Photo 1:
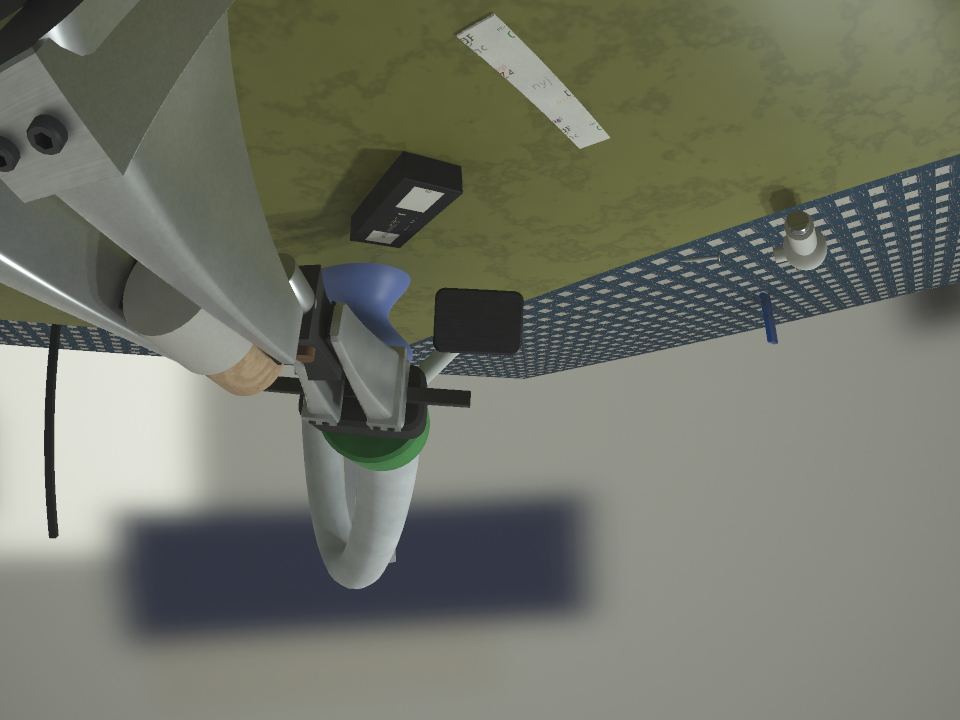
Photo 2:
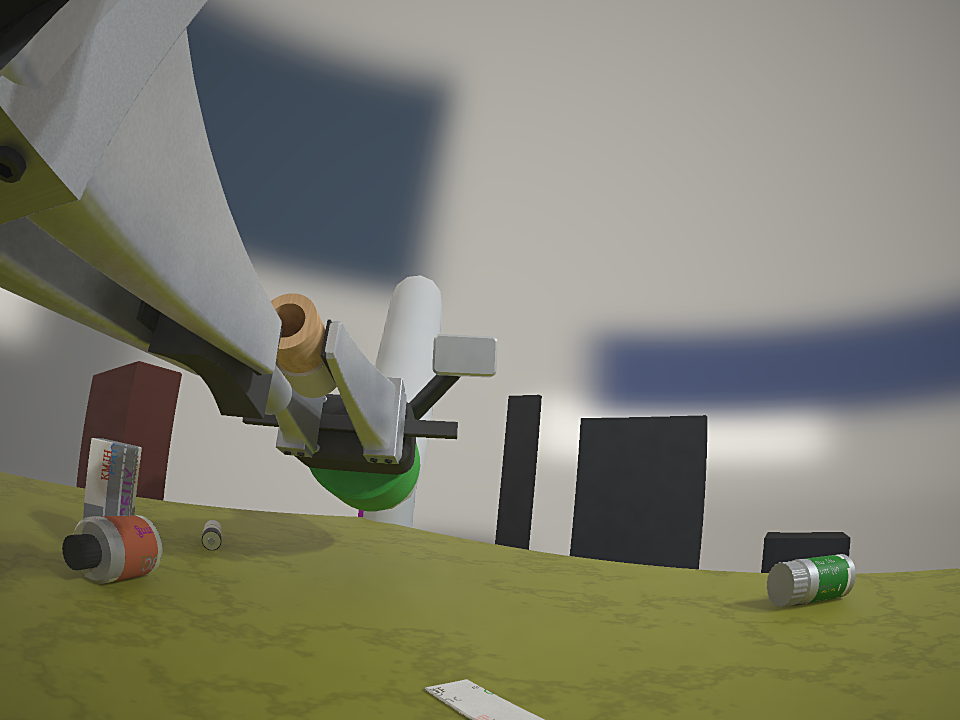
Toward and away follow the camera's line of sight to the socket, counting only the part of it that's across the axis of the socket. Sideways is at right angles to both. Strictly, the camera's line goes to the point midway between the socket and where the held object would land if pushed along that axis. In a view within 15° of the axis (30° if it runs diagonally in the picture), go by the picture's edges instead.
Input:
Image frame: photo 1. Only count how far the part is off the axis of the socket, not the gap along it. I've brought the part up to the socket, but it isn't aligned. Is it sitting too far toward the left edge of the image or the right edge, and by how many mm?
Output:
The right edge, 23 mm
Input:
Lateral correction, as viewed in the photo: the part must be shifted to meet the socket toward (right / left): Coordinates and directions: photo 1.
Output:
Left
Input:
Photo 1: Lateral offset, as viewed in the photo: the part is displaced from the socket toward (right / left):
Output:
Right
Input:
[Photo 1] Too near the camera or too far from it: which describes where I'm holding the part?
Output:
Too far from it.
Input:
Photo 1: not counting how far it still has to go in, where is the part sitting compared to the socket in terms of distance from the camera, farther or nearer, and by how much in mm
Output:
farther, 20 mm
